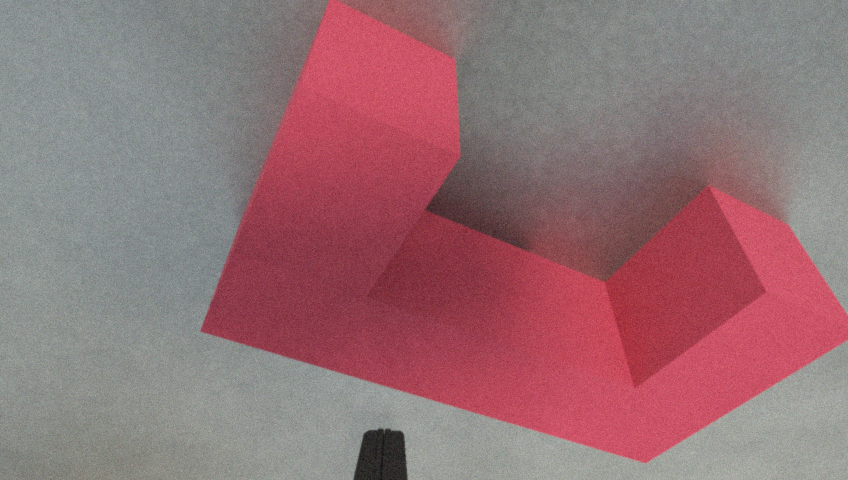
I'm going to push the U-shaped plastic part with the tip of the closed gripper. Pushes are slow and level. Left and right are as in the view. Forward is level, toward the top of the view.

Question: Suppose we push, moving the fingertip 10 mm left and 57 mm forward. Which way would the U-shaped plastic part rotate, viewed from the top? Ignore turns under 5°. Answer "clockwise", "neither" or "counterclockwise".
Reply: clockwise
